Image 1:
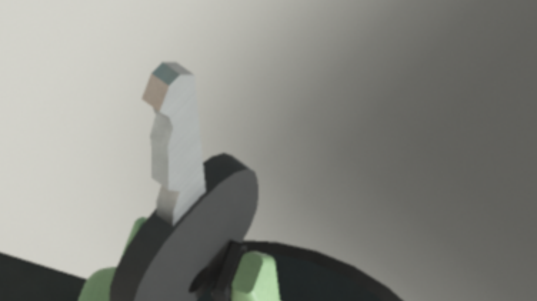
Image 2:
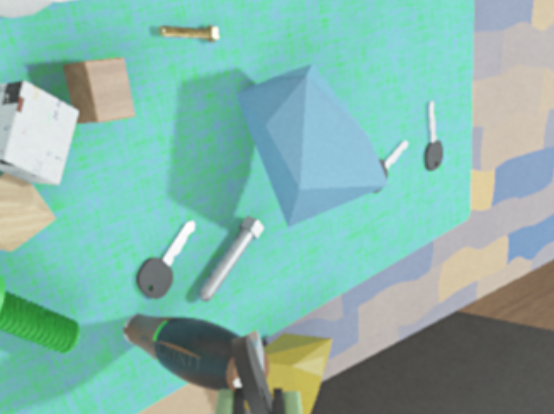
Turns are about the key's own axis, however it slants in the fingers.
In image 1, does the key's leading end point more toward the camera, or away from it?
Toward
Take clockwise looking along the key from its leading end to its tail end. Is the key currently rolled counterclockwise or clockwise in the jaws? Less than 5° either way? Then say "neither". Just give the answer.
Clockwise
